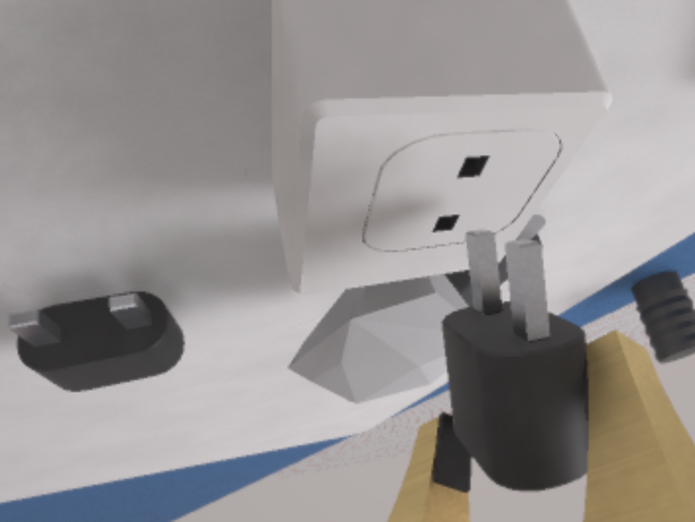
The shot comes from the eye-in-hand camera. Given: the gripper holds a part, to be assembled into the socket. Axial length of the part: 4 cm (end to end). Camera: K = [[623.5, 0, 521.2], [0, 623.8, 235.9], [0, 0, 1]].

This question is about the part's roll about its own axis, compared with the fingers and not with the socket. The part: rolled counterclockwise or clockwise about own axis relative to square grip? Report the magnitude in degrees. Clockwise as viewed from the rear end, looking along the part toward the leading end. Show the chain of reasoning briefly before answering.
Across its leading end, its midline runs from (488, 237) to (509, 234)
Square in the fingers, that would run from (492, 237) to (505, 234)
So it's rolled about 36° counterclockwise
=> Counterclockwise, 36 degrees
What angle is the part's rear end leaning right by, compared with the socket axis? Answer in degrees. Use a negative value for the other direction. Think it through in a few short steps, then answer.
Leading end at (499, 235)
30 mm back along its center line: (515, 393)
If it were straight, that would be at (551, 397)
The difference has a component of 33.5 px left
At about 5.7 px/mm, that's 33.5 / 5.7 = 5.9 mm
Its rear end leans asin(5.9 / 30) = 11° that way, so its leading end points right
=> -11
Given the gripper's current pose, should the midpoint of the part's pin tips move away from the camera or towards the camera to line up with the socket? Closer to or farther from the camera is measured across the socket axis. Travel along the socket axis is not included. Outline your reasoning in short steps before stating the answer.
Leading end at (499, 235), socket at (458, 197)
Gap along the axis ≈ 13.9 mm
Pushed straight in, it lands at (478, 171)
Its miss has a component of 18.8 px towards the camera
Scale that way ≈ 2.41 px/mm
Offset = 18.8 / 2.41 = 7.8 mm
=> Away
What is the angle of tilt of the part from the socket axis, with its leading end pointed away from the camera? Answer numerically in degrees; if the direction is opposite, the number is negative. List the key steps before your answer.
If it were straight, the part would be seen about 67° from end-on
It's seen about 97° from end-on
Its rear end leans 97 - 67 = 30° away from the camera, so its leading end points towards the camera
=> -30
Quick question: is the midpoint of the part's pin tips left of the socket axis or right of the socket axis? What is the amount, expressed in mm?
Right, 5.2 mm
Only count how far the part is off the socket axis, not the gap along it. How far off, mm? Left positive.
-5.2 mm
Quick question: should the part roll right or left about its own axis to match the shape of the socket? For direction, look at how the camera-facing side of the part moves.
Right
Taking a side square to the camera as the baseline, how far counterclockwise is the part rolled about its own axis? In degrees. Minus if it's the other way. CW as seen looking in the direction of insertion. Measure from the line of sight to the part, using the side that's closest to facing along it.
-20
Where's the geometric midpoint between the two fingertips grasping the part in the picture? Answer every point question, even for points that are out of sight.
(521, 387)
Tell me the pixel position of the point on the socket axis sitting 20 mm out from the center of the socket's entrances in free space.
(486, 287)
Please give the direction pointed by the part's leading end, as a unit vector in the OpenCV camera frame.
[-0.10, -0.99, -0.13]
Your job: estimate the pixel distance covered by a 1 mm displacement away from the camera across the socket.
2.3
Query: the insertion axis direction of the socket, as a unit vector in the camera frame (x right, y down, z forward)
[-0.30, -0.88, 0.37]
